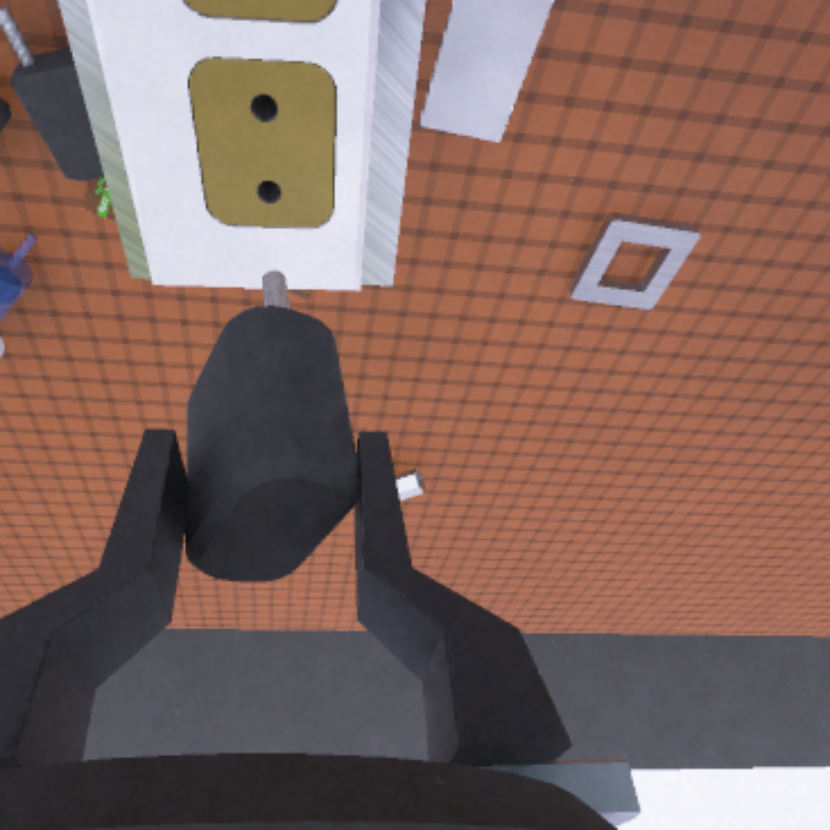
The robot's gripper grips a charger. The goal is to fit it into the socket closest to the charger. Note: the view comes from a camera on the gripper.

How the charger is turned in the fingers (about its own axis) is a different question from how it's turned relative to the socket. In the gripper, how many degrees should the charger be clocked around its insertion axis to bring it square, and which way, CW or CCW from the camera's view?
26° CCW
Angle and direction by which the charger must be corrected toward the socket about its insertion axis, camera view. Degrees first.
26° counterclockwise
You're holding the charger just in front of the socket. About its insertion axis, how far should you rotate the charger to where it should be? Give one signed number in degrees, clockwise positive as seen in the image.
-26°
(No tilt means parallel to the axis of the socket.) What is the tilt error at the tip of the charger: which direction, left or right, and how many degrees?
Left, 7°
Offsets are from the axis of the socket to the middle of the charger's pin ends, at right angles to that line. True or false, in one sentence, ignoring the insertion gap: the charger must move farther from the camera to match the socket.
False, it must not move farther from the camera.
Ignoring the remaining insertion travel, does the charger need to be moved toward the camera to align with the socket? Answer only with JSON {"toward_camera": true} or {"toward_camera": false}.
{"toward_camera": true}
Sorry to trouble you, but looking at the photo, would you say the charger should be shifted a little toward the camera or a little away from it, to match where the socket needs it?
toward
